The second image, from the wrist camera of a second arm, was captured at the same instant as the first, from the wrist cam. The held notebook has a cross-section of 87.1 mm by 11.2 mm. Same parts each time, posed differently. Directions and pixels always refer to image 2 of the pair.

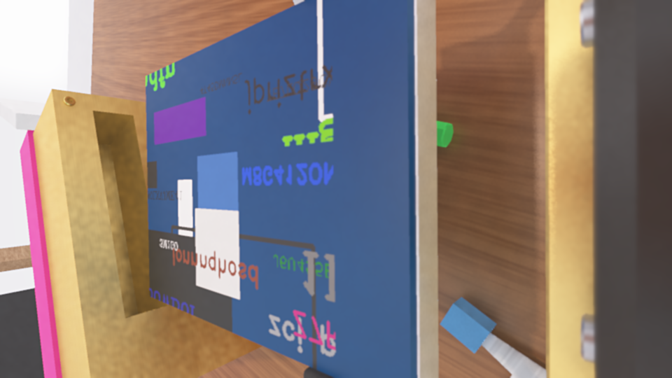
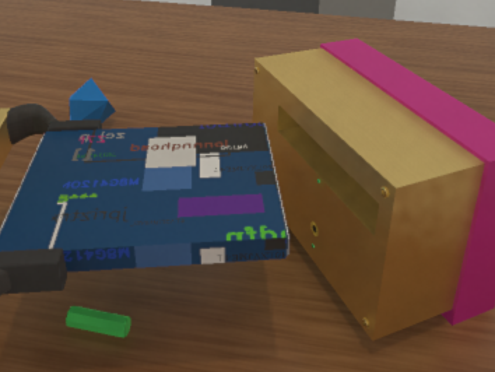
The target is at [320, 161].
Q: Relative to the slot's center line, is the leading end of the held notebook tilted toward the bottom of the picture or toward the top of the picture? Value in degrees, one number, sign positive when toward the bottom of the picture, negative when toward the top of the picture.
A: 10.6

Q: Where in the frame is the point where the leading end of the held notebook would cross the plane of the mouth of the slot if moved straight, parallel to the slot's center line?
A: [320, 169]

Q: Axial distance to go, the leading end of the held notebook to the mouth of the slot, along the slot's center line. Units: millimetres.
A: 24.6 mm

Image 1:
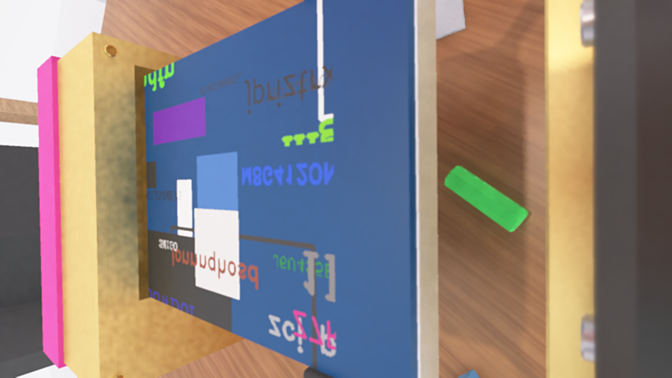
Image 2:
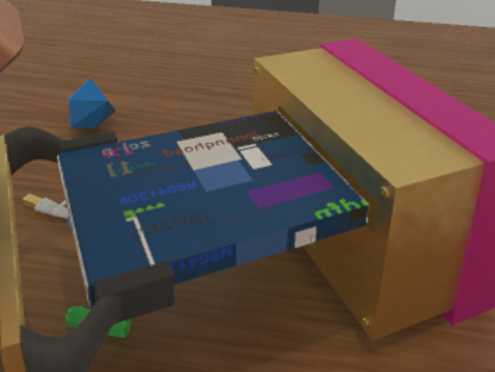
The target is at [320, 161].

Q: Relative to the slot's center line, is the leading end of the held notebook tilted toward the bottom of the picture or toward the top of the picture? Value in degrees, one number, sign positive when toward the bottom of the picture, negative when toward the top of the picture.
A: -0.2

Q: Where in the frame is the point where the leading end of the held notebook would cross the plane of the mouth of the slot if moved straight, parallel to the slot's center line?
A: [318, 160]

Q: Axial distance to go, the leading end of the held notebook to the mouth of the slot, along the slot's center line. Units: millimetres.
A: 0.8 mm

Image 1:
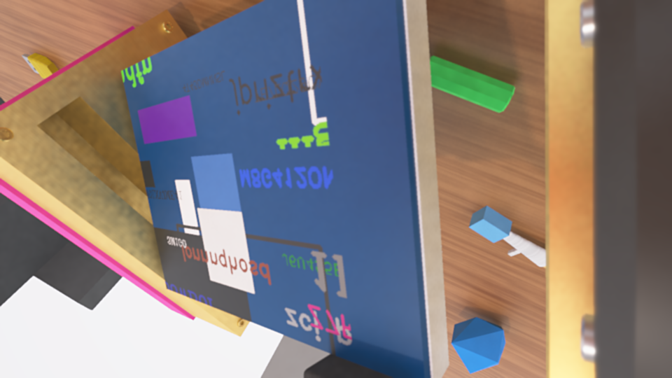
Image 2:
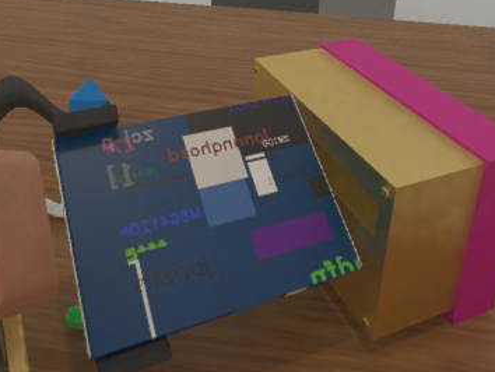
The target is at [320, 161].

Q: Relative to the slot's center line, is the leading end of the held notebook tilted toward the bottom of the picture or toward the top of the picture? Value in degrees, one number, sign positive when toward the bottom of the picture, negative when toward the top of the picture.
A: 0.0

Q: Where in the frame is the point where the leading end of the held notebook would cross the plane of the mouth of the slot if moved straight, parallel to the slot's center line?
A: [326, 177]

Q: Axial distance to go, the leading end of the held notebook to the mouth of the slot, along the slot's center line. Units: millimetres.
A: 3.0 mm

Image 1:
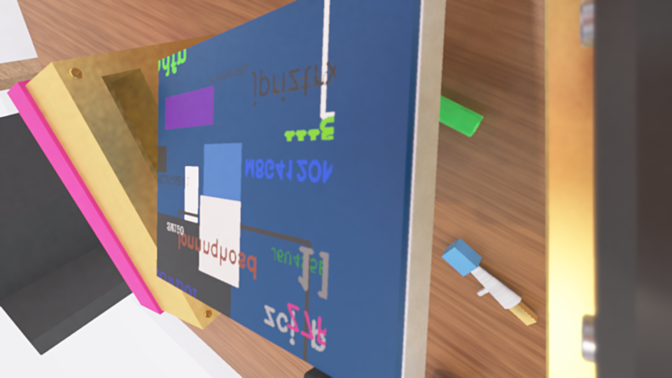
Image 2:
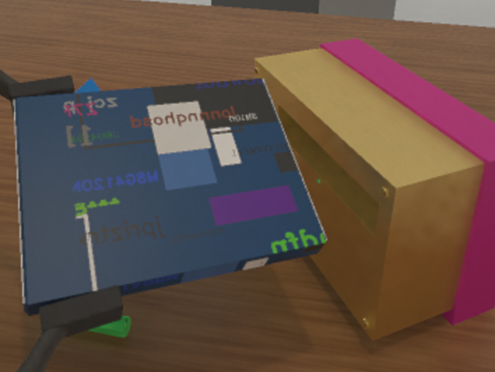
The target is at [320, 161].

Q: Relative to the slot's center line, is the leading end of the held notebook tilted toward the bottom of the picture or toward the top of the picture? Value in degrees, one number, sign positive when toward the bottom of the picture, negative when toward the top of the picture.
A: 4.6

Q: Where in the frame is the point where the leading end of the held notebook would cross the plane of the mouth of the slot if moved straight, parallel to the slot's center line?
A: [325, 149]

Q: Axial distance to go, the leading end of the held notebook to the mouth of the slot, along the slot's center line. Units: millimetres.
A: 19.1 mm

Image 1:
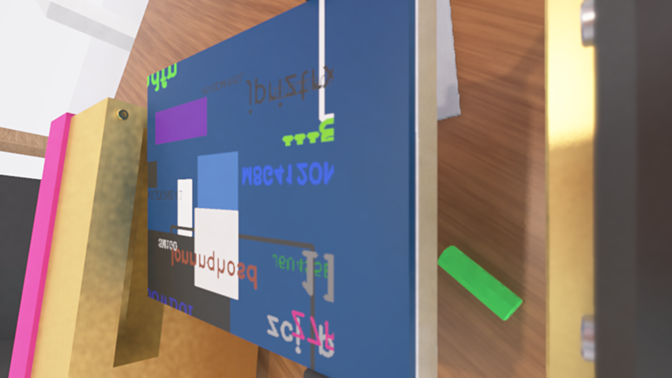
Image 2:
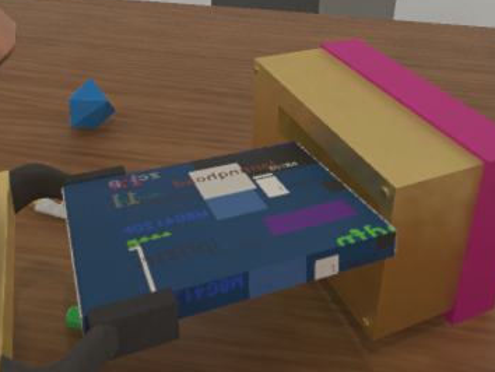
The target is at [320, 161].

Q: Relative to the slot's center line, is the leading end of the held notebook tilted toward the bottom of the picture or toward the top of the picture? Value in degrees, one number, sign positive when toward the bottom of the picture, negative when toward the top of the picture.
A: 1.5

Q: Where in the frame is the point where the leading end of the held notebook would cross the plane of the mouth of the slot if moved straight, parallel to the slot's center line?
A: [346, 187]

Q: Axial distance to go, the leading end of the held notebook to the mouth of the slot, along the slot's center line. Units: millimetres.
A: 3.5 mm
